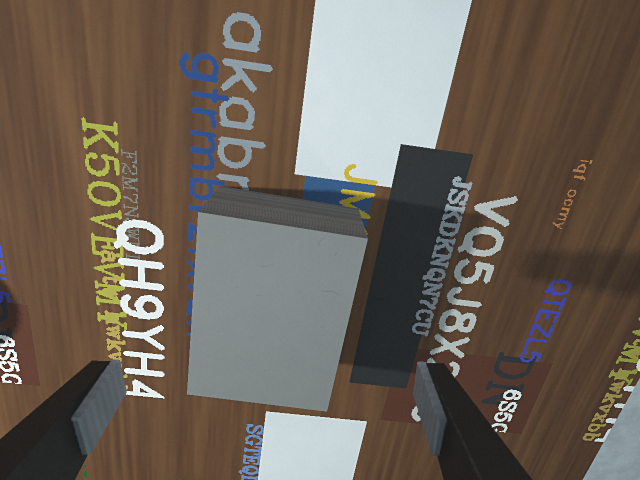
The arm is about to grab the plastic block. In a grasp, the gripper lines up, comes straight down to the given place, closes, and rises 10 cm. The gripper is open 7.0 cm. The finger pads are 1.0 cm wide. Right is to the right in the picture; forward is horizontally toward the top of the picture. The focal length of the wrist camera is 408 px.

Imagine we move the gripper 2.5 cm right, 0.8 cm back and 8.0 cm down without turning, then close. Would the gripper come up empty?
Yes
